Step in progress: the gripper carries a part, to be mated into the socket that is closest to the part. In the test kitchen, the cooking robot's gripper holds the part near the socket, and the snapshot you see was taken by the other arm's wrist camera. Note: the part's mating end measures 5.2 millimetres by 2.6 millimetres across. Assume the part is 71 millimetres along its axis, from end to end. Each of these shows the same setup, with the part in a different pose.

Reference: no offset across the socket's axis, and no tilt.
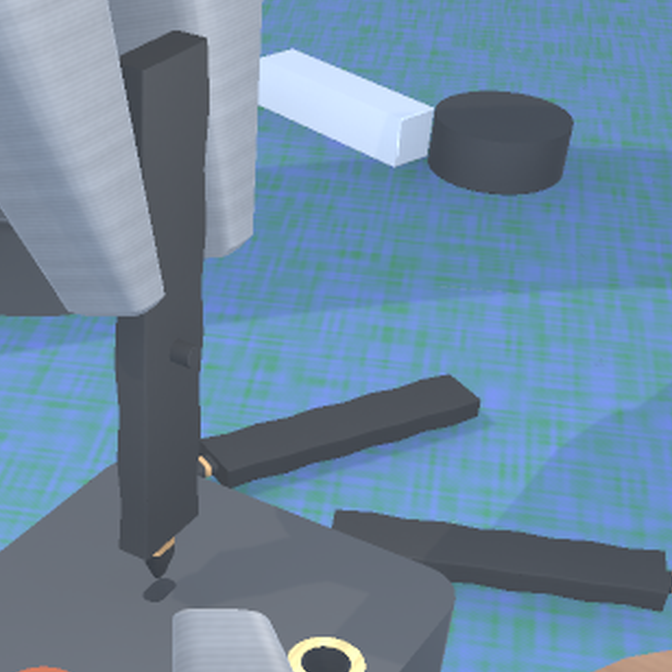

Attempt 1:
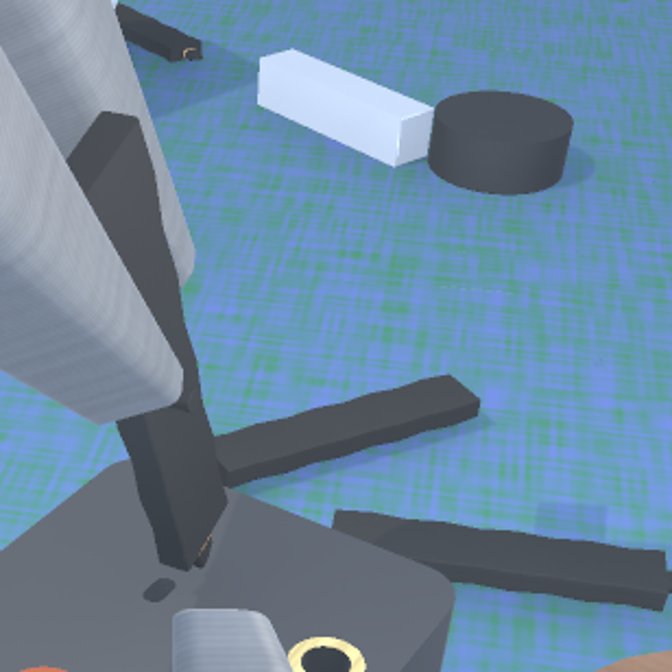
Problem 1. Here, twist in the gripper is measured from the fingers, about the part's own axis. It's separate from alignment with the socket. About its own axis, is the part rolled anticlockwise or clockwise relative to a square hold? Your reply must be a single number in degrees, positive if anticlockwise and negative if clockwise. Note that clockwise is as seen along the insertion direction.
-22

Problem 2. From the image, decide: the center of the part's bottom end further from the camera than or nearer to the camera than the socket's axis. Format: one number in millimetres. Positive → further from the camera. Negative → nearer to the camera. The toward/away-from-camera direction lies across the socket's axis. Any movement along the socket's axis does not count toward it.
4.1

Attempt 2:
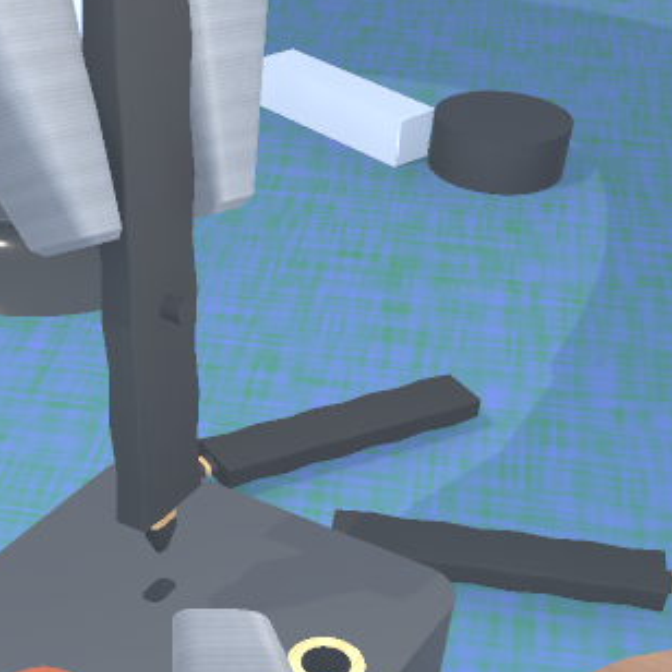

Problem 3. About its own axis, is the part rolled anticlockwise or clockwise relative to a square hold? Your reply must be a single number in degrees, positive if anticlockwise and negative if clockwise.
14

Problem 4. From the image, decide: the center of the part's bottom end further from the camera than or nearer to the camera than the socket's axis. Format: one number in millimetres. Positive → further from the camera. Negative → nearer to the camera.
-4.3

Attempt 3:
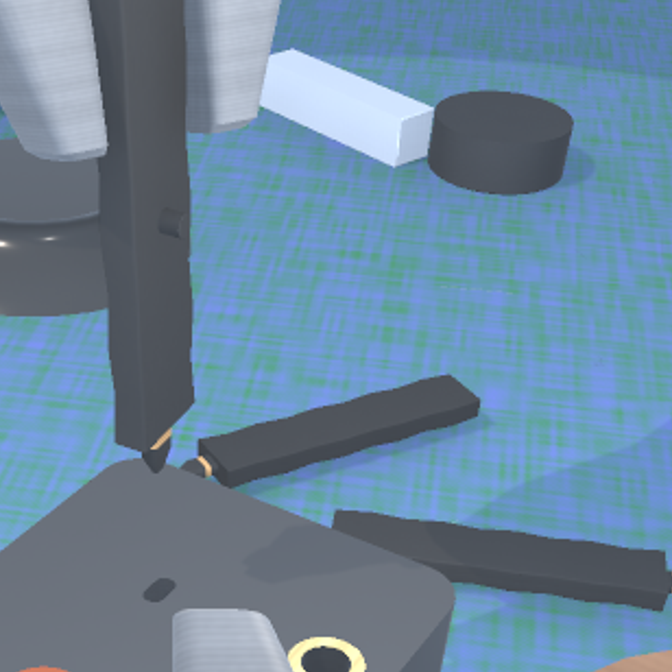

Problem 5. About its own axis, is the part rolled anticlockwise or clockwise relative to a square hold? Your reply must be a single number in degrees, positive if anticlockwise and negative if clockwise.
31

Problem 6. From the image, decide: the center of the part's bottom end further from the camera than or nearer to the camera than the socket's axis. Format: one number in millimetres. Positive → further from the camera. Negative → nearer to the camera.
2.5

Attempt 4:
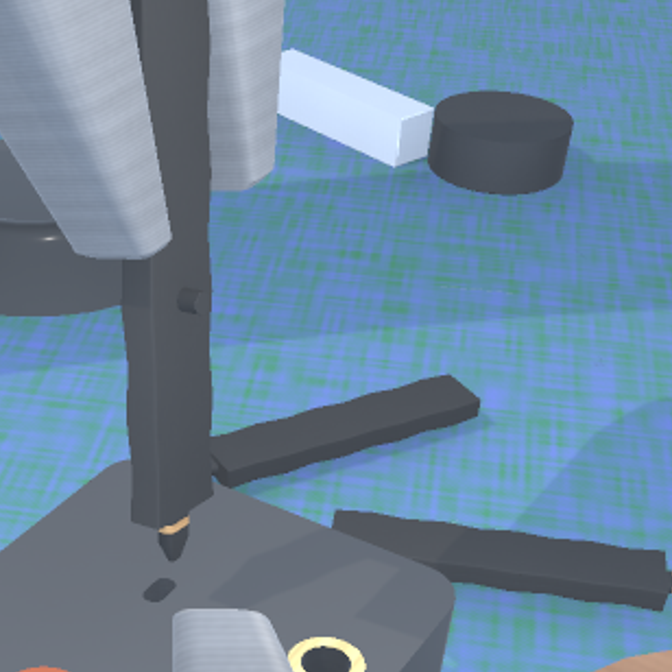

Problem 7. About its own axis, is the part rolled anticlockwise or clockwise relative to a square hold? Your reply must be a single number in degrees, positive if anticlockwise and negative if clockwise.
1

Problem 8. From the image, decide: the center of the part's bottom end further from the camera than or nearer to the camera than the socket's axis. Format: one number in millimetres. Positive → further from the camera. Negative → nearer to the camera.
-3.4

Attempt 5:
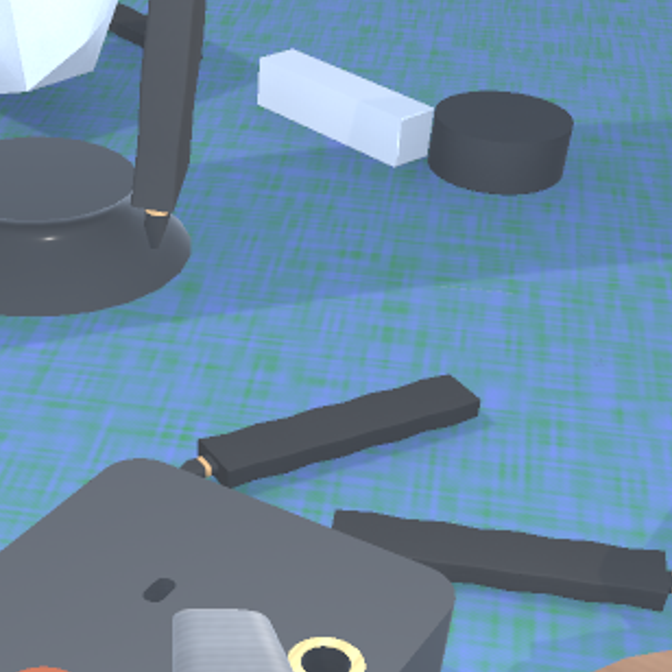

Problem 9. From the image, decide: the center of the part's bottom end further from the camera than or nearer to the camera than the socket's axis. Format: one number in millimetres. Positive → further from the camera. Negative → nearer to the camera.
1.7
